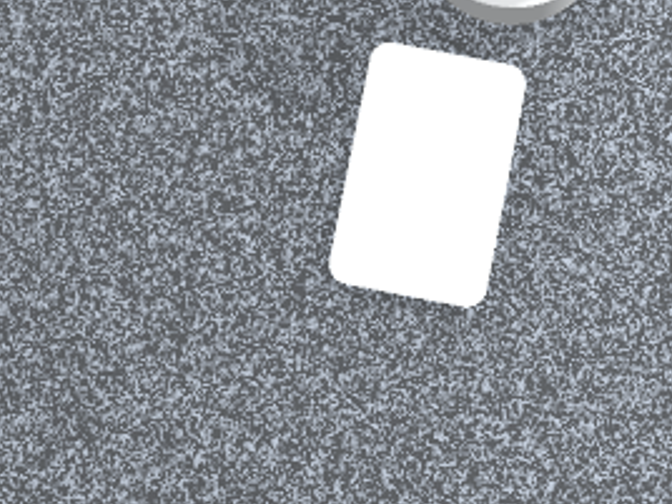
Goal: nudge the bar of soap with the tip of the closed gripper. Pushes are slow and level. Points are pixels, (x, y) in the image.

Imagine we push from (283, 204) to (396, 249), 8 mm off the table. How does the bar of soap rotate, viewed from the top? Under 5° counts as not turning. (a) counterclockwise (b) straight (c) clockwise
a
